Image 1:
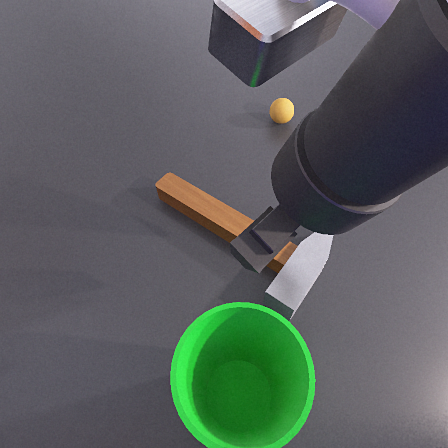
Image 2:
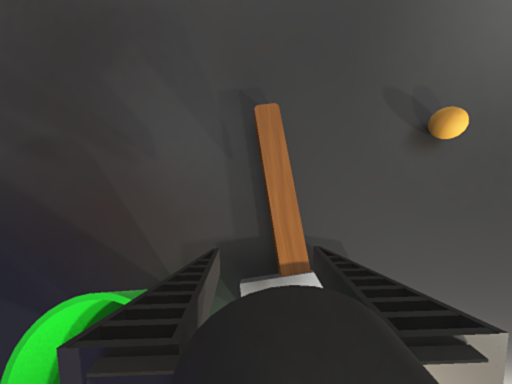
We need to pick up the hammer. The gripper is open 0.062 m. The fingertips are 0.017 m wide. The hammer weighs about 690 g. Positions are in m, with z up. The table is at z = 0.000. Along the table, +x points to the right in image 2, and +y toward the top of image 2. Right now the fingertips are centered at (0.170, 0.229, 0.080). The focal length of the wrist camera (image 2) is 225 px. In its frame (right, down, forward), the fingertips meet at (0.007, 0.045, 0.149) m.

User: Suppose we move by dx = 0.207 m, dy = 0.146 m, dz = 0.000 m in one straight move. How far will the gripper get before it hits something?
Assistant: All the way

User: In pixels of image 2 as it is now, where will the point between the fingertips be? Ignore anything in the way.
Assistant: (511, 77)

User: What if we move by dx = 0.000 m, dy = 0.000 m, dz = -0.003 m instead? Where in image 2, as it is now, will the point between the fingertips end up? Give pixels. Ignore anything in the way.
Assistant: (266, 259)

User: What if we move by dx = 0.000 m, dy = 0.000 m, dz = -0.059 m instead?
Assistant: (262, 256)

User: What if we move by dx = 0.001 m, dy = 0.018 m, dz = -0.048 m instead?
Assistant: (264, 236)

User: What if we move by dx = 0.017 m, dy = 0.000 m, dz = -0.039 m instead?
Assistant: (284, 257)

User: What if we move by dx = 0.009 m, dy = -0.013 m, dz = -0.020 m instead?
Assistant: (277, 276)

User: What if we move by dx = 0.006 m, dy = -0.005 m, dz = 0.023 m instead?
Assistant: (279, 271)

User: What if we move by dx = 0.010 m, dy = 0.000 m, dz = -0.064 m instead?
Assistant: (273, 256)
